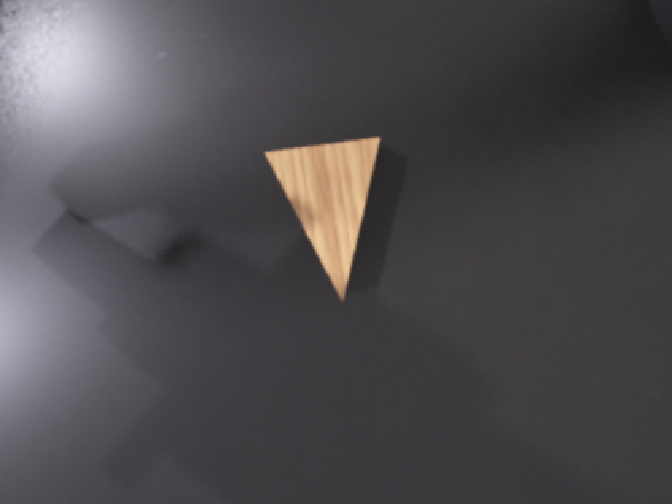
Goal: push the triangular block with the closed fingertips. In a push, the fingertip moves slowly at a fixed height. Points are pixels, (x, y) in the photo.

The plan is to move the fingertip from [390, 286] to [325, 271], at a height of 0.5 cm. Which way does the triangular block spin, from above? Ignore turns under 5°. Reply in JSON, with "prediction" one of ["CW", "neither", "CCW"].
{"prediction": "CW"}
